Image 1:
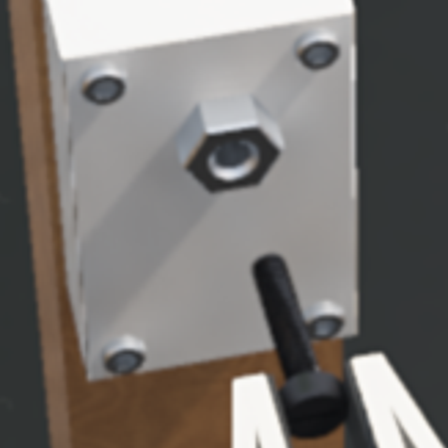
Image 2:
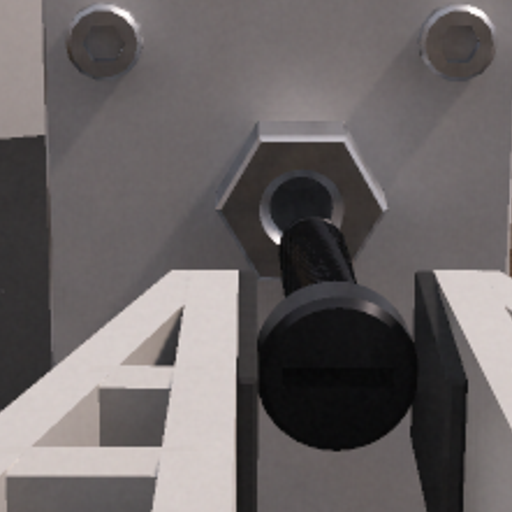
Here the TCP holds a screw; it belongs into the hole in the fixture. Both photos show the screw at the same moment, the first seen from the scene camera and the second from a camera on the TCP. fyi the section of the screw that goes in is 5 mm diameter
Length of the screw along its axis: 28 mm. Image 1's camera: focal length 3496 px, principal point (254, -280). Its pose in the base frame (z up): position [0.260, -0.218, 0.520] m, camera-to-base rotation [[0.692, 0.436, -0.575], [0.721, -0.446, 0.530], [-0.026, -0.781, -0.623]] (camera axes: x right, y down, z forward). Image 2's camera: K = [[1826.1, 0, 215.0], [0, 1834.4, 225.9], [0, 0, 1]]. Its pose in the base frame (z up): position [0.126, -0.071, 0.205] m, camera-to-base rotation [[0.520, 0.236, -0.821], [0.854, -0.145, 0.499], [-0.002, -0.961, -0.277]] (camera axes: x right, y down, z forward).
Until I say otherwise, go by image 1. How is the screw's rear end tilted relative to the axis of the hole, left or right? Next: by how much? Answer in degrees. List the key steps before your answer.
Tip at (268, 265)
20 mm back along its center line: (302, 374)
If it were straight, that would be at (298, 376)
The difference has a component of 3.7 px right
At about 7.63 px/mm, that's 3.7 / 7.63 = 0.5 mm
Its rear end leans asin(0.5 / 20) = 1° that way, so its tip points left
So: 1° right
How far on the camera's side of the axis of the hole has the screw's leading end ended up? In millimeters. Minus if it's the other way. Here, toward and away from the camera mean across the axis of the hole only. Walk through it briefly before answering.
Image 1: tip at (268, 265), hole at (233, 159)
Image 2: tip at (312, 248), hole at (301, 210)
Let g be the gap along the axis, d the offset away from image 1's camera, and s the offset to the right in image 1
s ≈ 0.7 mm
In image 1 it looks 14.9 mm out along the axis: 0.72 g + 0.69 d = 14.9
In image 2 it looks 2.8 mm out along the axis: 0.27 g + 0.96 d - 0.05 s = 2.8
Solving: g = 24.5 mm, d = -3.9 mm
So: 3.9
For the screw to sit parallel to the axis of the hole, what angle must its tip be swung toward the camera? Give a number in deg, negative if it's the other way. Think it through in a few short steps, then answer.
Tip at (268, 265)
20 mm back along its center line: (302, 374)
If it were straight, that would be at (298, 376)
The difference has a component of 1.4 px toward the camera
At about 5.0 px/mm, that's 1.4 / 5.0 = 0.3 mm
Its rear end leans asin(0.3 / 20) = 1° that way, so its tip points away from the camera
So: 1
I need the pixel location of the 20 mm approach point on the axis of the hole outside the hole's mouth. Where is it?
(262, 262)
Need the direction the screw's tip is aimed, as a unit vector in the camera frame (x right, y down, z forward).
[-0.22, -0.59, 0.78]
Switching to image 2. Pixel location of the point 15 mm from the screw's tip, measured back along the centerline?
(324, 311)
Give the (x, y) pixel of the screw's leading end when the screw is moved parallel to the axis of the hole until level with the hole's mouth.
(302, 165)
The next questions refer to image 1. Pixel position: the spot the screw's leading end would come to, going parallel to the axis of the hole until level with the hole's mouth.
(233, 139)
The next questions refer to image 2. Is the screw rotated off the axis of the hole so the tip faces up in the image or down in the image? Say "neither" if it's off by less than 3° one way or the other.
neither
